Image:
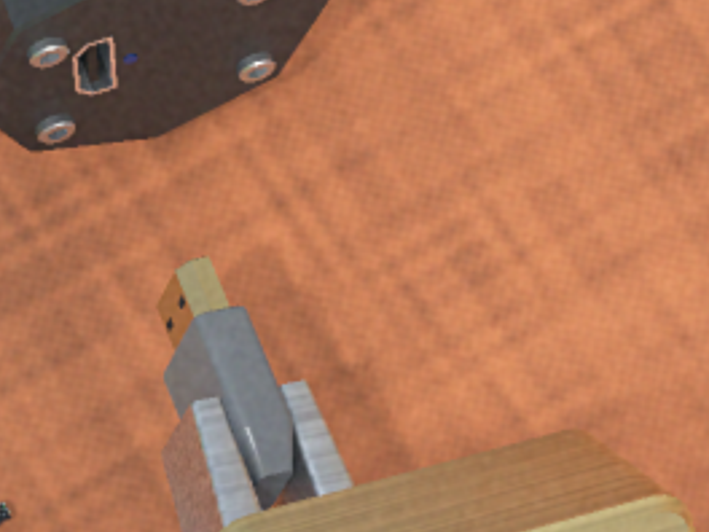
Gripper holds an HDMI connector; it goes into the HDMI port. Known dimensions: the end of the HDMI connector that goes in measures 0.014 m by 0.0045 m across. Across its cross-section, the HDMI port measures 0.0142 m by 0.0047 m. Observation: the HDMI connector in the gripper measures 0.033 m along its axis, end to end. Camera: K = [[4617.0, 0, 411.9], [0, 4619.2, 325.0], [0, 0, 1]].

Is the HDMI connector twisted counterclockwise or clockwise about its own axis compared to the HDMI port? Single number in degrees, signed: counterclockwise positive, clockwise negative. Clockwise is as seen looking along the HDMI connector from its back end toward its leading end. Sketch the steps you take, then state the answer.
Across its leading end, its midline runs from (164, 286) to (194, 280)
Matched to the HDMI port, that would run from (164, 289) to (195, 278)
So it's rolled about 18° clockwise
=> -18

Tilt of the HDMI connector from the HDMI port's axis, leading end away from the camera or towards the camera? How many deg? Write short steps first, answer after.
If it were straight, the HDMI connector would be seen about 67° from end-on
It's seen about 66° from end-on
Its back end leans 67 - 66 = 1° towards the camera, so its leading end points away from the camera
=> Away, 1°

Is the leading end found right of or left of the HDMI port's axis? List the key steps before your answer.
Leading end at (179, 283), HDMI port at (94, 68)
Gap along the axis ≈ 34.9 mm
Pushed straight in, it lands at (99, 67)
Its miss has a component of 5.0 px right
Scale that way ≈ 7.21 px/mm
Offset = 5.0 / 7.21 = 0.7 mm
=> Right
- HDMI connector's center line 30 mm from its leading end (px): (258, 474)
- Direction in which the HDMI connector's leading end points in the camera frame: [-0.37, -0.85, 0.37]
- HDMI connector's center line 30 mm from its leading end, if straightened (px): (251, 477)
